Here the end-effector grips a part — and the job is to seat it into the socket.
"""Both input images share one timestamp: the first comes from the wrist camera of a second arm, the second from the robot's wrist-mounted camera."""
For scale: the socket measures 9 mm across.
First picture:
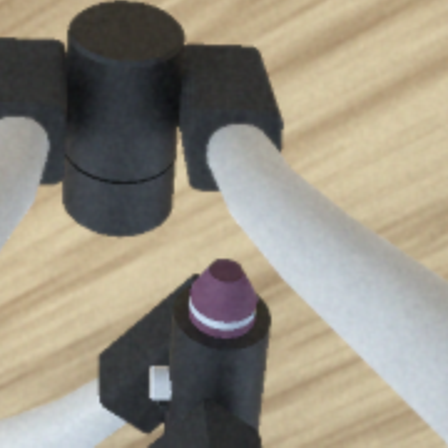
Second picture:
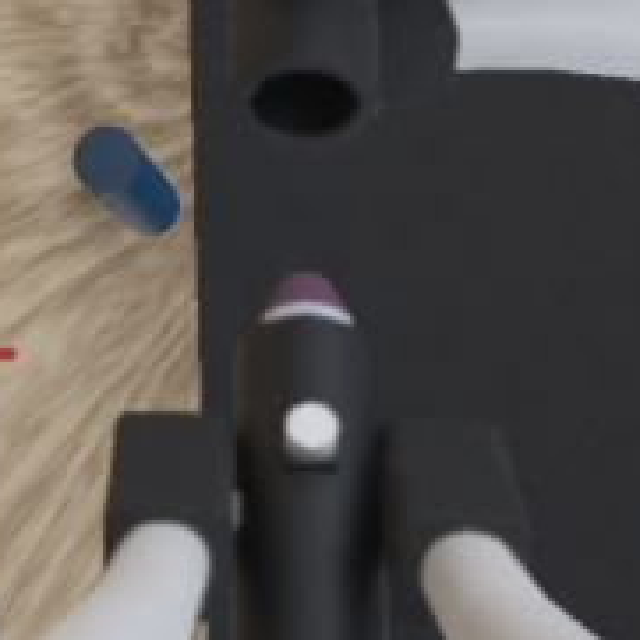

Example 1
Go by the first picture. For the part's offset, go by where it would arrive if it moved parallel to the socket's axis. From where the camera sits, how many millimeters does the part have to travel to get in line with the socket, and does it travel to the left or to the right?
13.3 mm, to the left

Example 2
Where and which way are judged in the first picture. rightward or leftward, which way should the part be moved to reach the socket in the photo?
leftward
